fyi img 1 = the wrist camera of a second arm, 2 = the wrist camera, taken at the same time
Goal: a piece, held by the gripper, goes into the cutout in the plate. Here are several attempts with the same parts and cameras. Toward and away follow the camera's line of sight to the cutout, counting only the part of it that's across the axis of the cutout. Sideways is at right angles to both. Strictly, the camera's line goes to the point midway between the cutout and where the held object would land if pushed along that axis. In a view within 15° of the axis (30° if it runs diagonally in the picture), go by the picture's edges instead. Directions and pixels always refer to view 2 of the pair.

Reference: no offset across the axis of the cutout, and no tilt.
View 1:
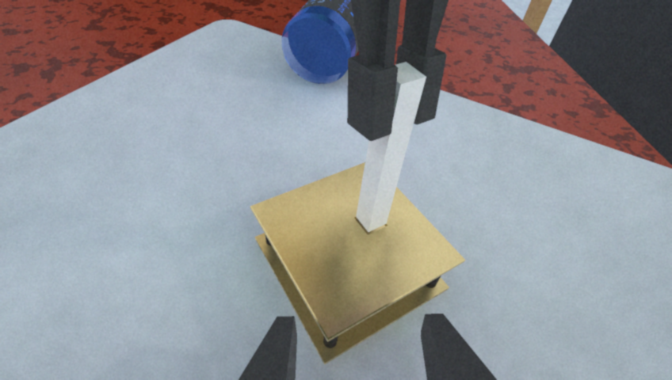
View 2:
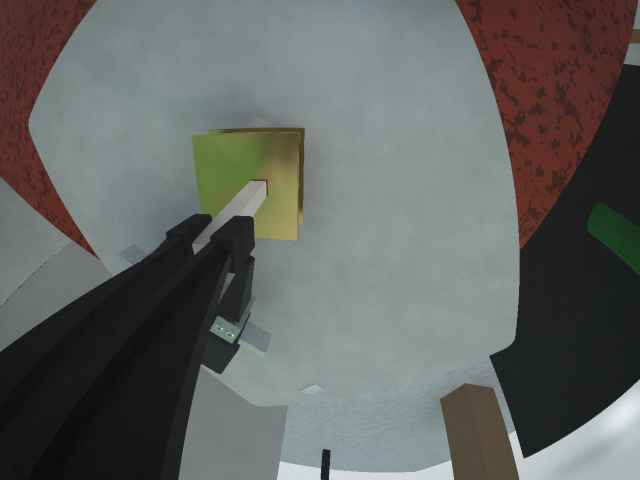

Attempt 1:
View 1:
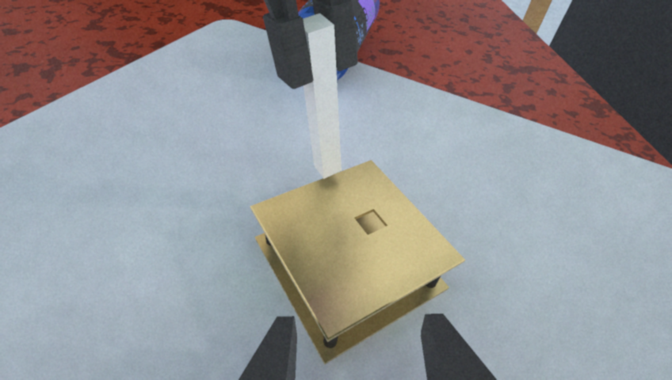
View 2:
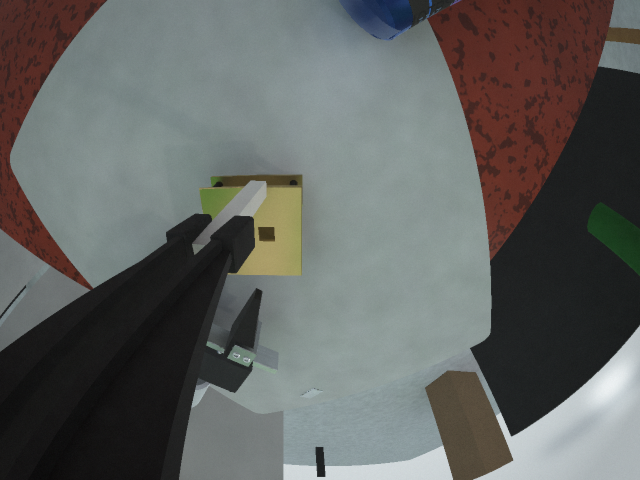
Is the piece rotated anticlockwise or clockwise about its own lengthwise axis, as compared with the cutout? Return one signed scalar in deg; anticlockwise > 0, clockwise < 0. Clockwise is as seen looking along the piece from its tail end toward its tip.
-1
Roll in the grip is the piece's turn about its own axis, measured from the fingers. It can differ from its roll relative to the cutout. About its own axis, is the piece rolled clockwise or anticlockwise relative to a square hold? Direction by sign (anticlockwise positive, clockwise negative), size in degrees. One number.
-1
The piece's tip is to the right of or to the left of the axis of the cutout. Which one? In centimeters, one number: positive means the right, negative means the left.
-1.21

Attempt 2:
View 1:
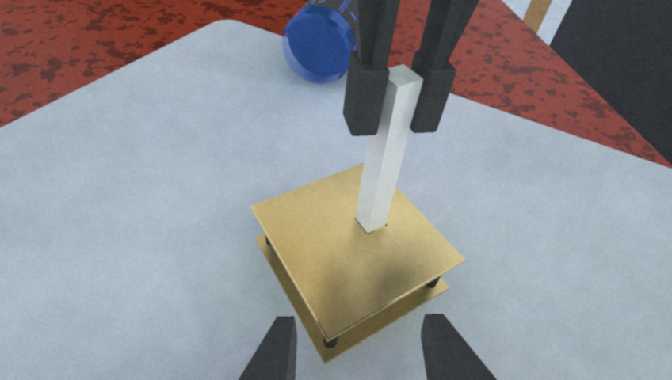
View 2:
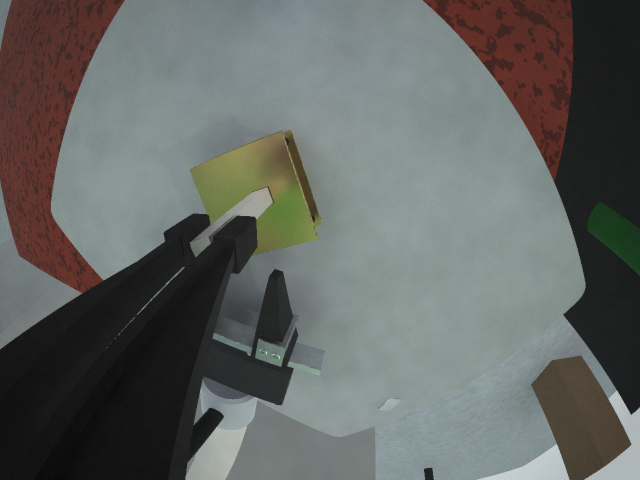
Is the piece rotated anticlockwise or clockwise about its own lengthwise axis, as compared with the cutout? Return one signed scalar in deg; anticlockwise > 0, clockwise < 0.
0
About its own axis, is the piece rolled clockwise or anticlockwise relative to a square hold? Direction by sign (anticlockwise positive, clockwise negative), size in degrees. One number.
+20
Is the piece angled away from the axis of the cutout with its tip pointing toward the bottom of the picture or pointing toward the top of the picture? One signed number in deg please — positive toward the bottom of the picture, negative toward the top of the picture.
0
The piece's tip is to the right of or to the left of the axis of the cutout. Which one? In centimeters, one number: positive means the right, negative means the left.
-0.02
